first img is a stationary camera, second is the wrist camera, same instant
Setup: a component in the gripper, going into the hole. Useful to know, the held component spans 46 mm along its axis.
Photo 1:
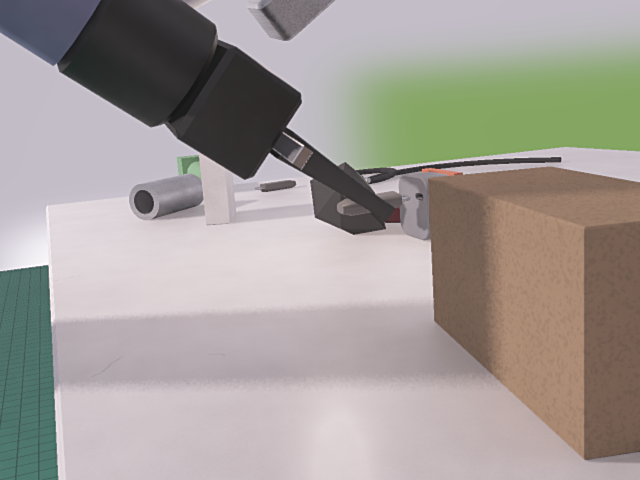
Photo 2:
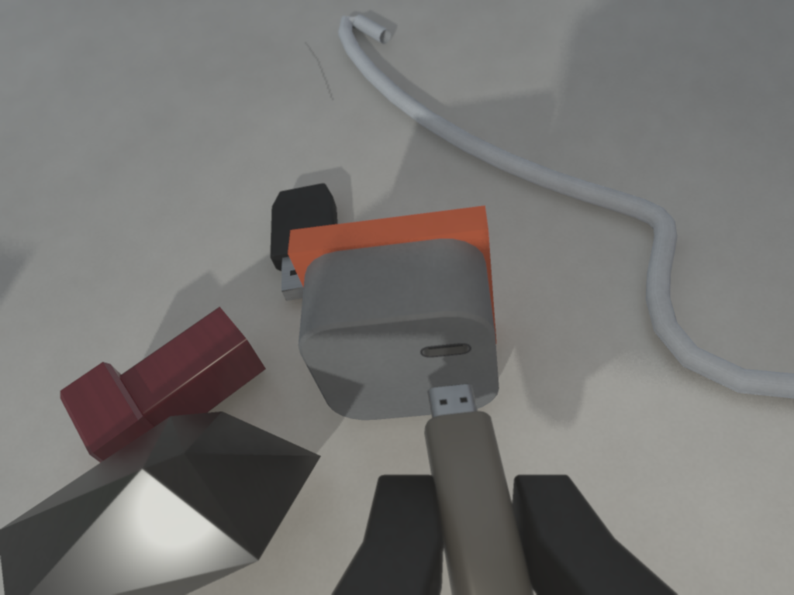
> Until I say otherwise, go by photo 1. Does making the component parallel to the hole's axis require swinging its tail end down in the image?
No
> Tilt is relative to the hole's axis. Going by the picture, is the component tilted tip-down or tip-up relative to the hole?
tip-up
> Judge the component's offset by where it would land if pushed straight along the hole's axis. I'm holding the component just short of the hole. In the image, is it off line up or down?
up
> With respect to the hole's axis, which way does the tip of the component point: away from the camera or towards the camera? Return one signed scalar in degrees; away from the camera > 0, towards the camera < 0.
+6
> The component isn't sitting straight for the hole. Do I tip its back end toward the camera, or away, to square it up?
Away
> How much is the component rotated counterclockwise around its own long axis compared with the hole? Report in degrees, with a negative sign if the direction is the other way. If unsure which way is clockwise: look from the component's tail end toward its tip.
-11
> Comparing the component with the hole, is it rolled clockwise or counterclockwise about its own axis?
Clockwise
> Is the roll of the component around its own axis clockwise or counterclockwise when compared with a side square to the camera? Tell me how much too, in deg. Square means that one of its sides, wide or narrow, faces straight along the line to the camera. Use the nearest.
Hard to tell from this view: probably between 27° clockwise and 7° counterclockwise. A closer look or another angle would help.
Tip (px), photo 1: x=406, y=196
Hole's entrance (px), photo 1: x=419, y=196
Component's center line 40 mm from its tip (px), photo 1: x=348, y=207
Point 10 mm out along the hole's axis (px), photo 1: x=404, y=198
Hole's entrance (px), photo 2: x=445, y=350
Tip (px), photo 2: x=449, y=388
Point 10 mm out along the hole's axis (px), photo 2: x=449, y=397
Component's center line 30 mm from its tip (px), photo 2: x=484, y=559
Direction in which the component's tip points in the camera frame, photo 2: [-0.13, -0.79, 0.60]
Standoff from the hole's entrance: 8.6 mm
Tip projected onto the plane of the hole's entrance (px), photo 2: x=446, y=348
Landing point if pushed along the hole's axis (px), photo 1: x=419, y=195
